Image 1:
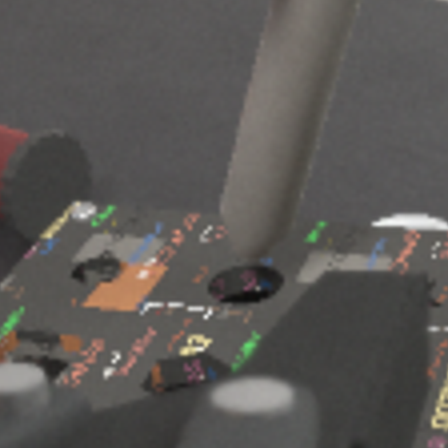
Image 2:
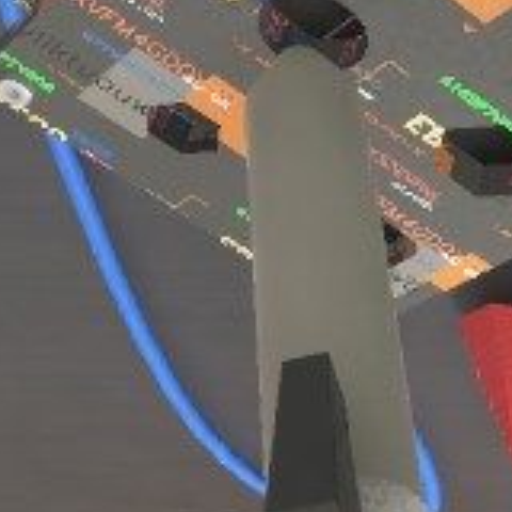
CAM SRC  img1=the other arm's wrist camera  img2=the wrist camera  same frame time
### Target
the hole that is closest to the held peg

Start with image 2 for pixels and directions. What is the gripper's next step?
Tilt the held peg's rear end 14 degrees left and 17 degrees to the far side, pivoting on its tip. Move the held peg 1.6 mm to the far side. Then push it straight in.
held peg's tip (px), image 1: (249, 248)
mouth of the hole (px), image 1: (245, 284)
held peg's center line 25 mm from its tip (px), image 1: (275, 149)
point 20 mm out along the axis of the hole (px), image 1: (234, 194)
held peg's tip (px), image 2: (299, 67)
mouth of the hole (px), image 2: (312, 32)
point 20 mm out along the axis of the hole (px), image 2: (273, 144)
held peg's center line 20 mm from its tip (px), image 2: (309, 164)
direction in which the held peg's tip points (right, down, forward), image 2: [-0.11, -0.67, 0.74]
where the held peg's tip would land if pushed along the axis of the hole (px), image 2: (314, 24)
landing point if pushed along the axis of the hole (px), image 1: (253, 282)
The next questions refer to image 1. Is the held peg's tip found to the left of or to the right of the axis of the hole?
right
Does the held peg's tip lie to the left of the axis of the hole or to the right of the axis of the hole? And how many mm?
1.6 mm right
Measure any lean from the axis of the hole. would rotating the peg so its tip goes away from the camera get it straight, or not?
no
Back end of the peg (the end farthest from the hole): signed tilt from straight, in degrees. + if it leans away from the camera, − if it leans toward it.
-15°
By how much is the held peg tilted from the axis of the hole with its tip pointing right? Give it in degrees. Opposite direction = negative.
-16
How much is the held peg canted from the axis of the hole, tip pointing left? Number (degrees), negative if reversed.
+16
